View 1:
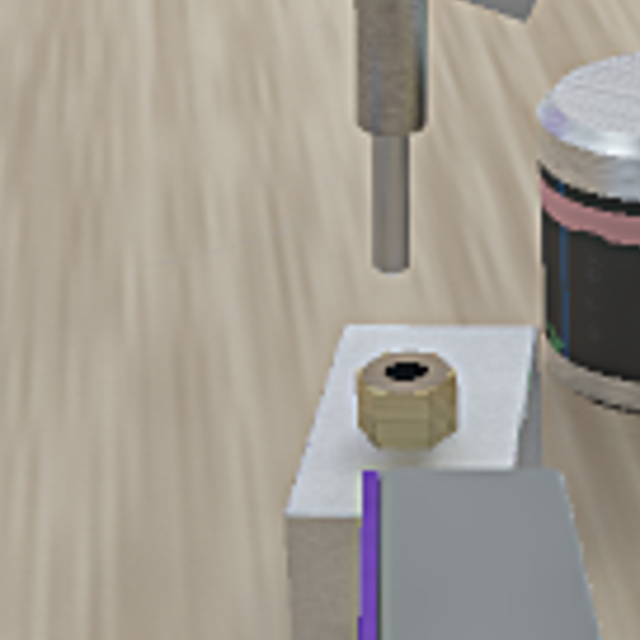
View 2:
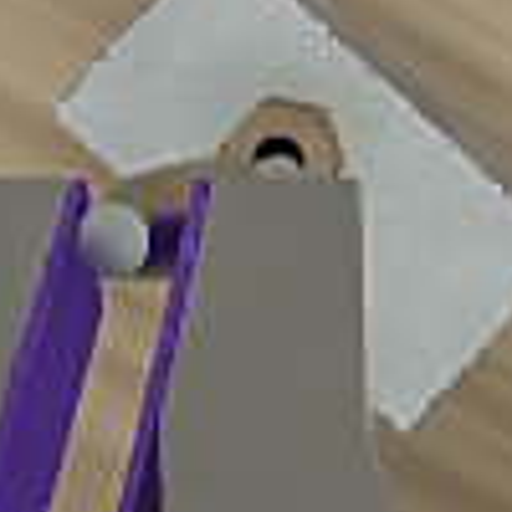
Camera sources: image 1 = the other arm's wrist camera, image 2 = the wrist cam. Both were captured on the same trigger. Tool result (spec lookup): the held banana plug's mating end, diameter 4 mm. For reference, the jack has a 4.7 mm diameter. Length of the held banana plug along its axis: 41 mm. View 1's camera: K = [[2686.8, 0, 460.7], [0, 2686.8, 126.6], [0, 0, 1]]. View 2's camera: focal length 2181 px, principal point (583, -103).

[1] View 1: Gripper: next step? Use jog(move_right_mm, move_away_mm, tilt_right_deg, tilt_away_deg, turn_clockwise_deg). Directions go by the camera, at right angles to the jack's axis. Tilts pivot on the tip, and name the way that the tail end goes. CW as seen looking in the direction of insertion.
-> jog(1.0, -1.4, -3, 8, 0)
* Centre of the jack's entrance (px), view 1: (405, 371)
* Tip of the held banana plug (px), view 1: (390, 268)
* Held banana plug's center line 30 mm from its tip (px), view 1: (391, 15)
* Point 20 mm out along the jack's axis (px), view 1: (396, 199)
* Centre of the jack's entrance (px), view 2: (278, 161)
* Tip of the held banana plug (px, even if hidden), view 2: (282, 179)
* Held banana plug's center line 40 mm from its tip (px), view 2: (119, 238)
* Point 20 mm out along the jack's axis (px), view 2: (247, 193)
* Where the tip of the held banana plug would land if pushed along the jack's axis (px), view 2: (298, 161)
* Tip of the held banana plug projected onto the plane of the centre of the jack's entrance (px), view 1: (396, 366)
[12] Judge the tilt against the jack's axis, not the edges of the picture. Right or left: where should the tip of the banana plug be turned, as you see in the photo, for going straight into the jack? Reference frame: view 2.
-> left
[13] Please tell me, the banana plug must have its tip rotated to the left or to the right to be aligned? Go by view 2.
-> To the left.
